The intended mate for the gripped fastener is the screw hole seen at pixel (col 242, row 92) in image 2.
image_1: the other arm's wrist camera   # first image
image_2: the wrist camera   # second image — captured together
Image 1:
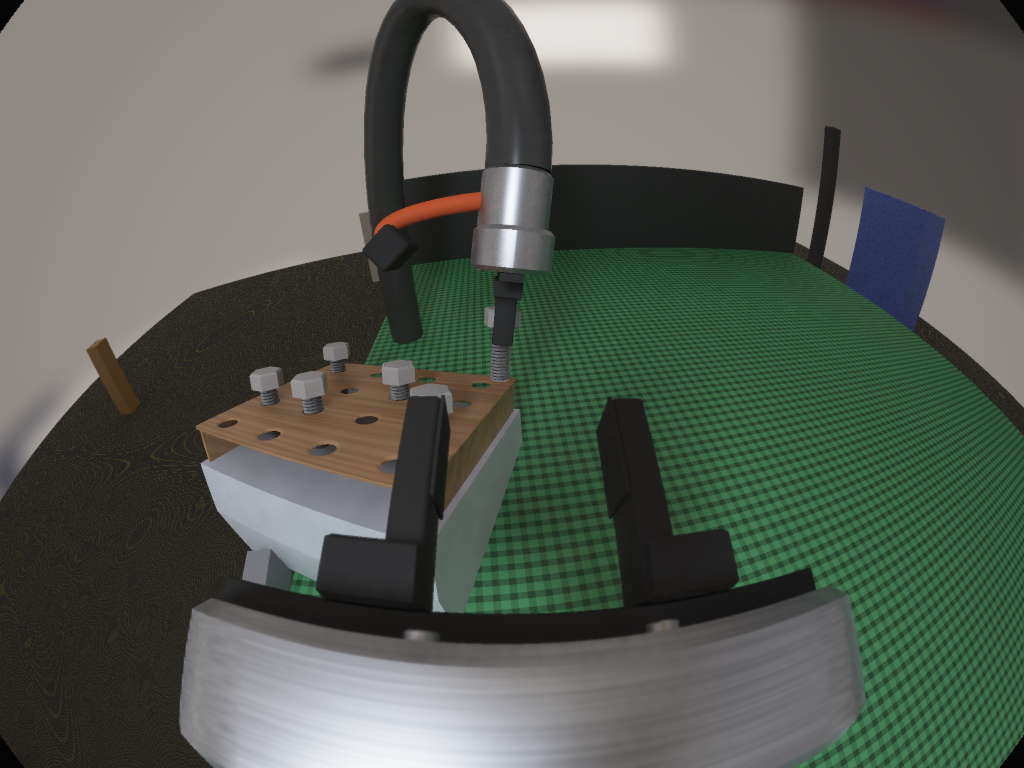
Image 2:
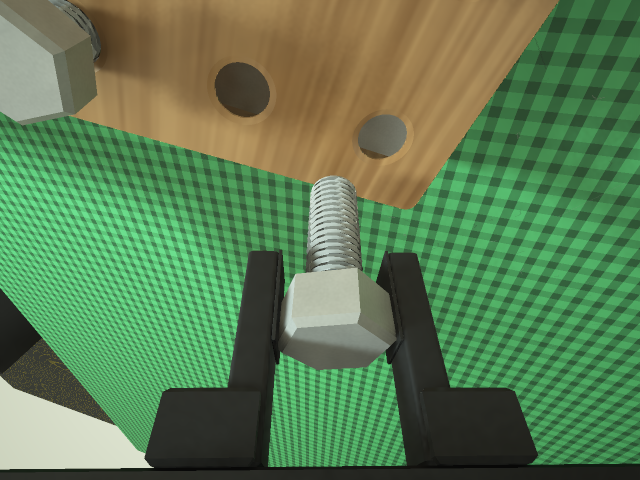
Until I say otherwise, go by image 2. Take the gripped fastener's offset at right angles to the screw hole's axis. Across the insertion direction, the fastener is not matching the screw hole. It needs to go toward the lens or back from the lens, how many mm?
Toward the lens, 26.2 mm.

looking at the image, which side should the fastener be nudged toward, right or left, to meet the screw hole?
left

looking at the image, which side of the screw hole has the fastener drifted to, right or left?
right

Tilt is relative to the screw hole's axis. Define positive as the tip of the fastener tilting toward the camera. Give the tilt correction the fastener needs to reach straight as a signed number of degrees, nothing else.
-1.9

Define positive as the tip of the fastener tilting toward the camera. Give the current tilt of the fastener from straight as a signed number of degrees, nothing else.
1.9

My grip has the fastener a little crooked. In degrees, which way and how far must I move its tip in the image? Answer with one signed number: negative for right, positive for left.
1.8°
